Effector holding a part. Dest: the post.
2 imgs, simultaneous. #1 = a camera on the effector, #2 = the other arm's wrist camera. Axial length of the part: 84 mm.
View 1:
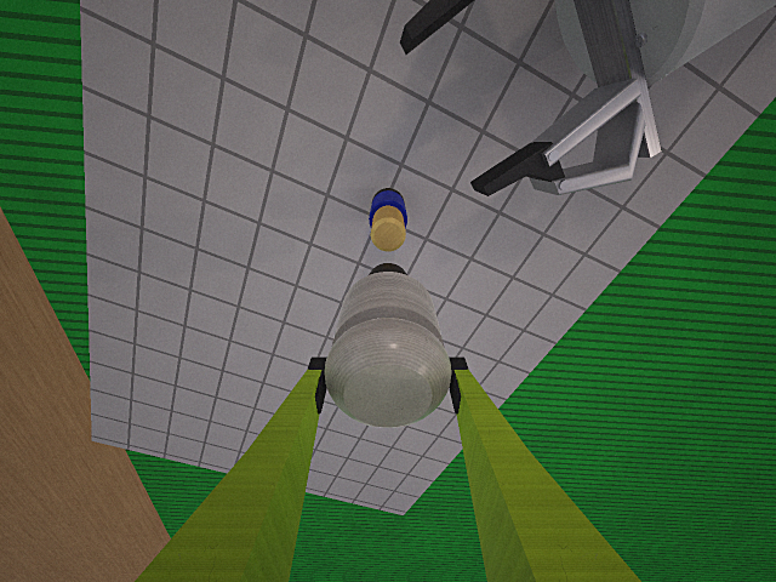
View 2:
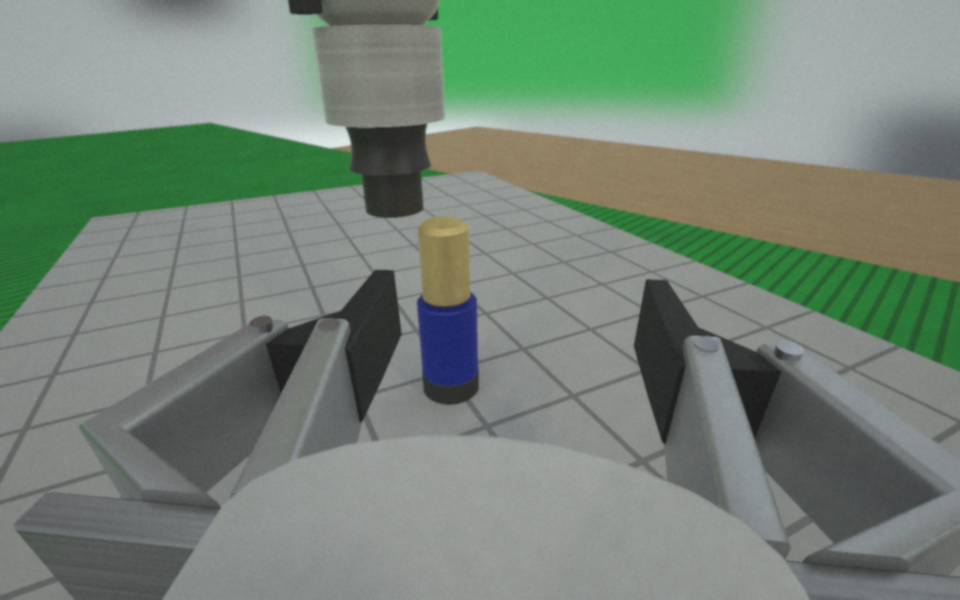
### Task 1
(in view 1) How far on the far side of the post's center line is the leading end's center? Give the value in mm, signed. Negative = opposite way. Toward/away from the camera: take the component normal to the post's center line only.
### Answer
26.2
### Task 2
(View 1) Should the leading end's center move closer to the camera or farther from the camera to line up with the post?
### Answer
Closer
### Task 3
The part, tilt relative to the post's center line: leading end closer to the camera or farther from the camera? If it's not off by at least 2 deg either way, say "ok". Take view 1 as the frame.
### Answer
ok
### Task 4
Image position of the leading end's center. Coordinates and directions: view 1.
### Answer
[387, 281]
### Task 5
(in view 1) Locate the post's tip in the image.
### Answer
[388, 236]
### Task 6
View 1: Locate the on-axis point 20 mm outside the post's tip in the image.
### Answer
[388, 249]
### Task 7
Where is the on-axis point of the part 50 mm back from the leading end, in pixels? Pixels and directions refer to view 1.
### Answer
[387, 334]
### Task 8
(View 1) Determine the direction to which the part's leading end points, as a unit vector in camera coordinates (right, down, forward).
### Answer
[0.00, -0.47, 0.88]
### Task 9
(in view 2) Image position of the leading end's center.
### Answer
[395, 209]
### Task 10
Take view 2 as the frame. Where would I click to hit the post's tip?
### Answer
[442, 222]
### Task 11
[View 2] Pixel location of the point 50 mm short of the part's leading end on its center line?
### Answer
[381, 70]
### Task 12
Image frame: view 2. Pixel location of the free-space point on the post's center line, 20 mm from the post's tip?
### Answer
[439, 166]
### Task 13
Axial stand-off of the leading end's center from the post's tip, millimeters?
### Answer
0.2 mm
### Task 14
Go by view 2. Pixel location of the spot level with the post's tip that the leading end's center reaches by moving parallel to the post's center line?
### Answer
[395, 210]
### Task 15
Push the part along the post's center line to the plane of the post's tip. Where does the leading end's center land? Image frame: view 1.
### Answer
[387, 281]
